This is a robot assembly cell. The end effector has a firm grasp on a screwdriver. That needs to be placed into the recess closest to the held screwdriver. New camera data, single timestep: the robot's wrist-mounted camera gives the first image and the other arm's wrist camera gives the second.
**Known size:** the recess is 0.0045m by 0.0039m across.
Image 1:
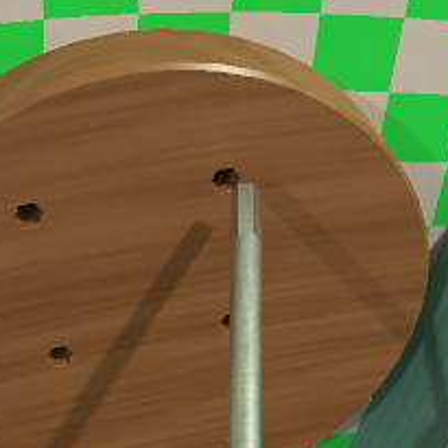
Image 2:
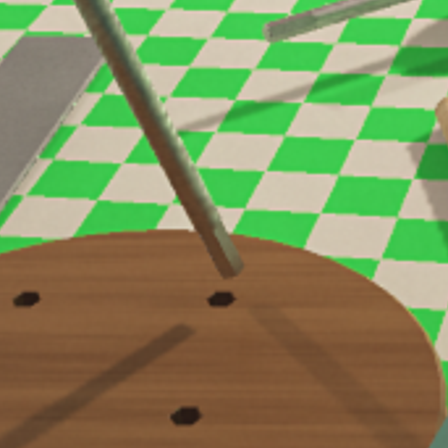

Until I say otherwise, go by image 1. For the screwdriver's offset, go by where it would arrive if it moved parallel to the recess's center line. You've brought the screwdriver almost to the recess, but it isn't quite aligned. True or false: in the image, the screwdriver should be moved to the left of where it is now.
True
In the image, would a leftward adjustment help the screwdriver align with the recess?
Yes
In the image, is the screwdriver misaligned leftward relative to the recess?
No
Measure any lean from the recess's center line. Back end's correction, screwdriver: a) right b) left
a
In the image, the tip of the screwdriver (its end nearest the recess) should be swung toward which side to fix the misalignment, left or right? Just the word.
left
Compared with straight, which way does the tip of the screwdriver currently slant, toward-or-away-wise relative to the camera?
Toward the camera
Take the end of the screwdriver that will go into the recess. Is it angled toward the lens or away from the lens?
Toward the lens
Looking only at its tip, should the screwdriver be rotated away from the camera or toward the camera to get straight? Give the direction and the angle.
Away from the camera, 10.5°
